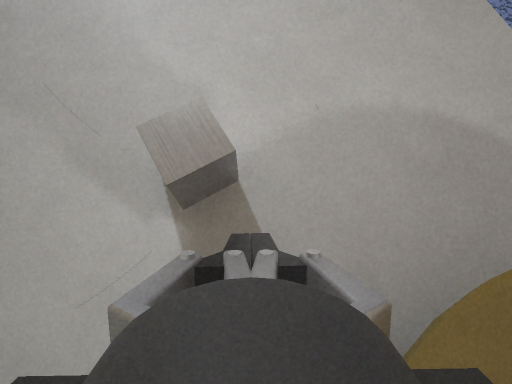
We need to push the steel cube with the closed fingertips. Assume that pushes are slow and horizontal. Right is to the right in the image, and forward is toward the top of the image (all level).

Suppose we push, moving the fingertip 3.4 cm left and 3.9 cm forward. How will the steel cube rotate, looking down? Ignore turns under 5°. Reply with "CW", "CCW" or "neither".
CW
